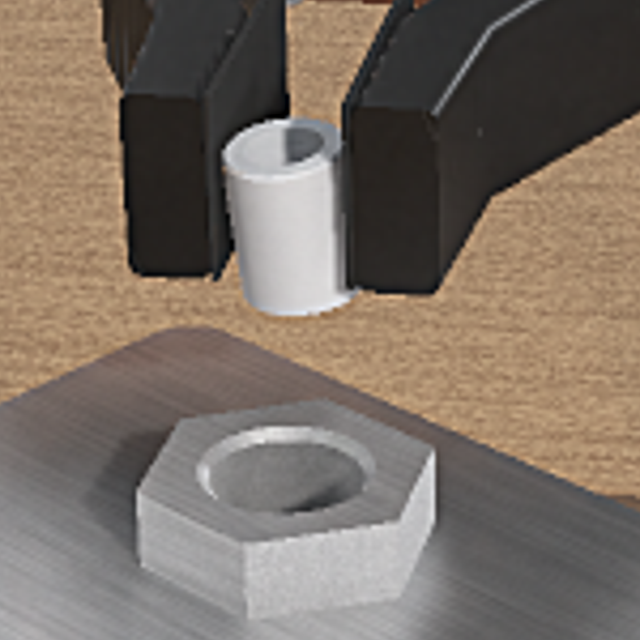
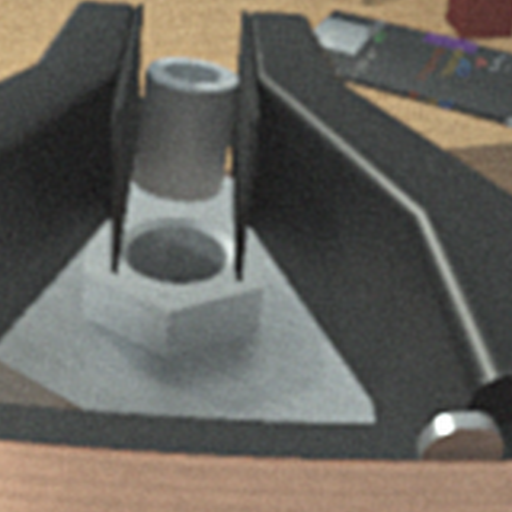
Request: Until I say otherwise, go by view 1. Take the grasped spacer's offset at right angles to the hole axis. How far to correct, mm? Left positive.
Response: 2.4 mm
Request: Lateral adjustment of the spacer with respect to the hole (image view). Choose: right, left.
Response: Left
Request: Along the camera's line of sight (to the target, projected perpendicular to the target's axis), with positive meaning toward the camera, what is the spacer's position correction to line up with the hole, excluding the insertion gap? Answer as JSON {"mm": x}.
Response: {"mm": 7.9}
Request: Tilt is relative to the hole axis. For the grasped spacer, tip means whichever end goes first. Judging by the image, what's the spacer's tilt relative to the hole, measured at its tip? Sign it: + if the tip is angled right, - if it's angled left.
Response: 6°
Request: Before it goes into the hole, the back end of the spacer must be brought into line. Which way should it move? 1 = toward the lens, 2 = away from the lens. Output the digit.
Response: 2
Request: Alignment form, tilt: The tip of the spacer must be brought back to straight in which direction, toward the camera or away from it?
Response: The tip must be brought back 4° toward the camera.
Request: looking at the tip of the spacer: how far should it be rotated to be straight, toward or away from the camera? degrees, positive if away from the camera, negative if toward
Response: -4°
